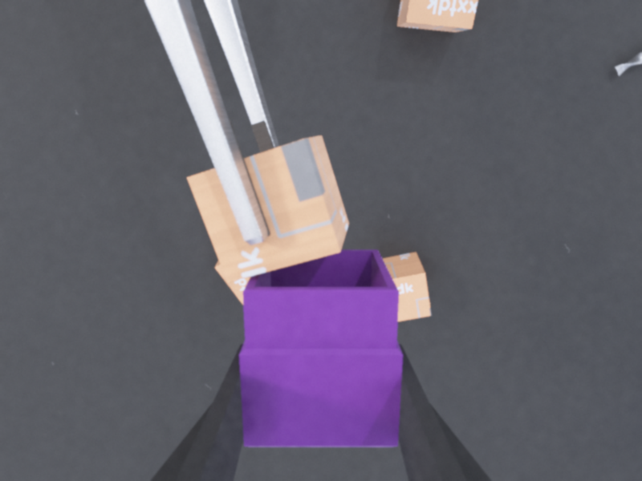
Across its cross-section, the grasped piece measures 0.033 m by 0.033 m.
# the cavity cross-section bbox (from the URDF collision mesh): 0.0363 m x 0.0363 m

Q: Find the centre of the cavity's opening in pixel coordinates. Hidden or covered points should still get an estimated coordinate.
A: [320, 266]
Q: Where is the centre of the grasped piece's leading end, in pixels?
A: [294, 250]
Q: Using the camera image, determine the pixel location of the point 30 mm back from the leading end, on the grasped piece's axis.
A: [261, 155]
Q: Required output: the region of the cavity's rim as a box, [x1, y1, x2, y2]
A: [254, 251, 387, 287]
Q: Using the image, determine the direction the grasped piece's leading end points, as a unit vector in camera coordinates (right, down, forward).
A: [0.30, 0.93, 0.22]
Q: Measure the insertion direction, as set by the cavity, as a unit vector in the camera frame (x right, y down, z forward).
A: [0.00, 0.97, 0.24]
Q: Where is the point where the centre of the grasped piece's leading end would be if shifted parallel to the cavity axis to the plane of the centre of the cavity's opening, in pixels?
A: [294, 267]
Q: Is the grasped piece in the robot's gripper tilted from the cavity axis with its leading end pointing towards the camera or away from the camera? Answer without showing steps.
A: Towards
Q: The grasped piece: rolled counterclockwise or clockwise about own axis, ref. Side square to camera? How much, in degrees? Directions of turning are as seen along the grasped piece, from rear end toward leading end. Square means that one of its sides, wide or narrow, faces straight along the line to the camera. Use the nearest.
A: Clockwise, 16.0 deg
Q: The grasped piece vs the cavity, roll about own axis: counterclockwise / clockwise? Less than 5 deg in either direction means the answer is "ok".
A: Clockwise
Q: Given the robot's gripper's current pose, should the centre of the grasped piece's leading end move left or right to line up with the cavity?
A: Right
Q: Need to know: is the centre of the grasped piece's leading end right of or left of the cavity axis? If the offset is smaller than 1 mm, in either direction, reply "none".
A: Left
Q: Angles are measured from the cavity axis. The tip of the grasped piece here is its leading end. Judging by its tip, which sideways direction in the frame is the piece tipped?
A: Right
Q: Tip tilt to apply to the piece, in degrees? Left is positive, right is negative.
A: +17.7°
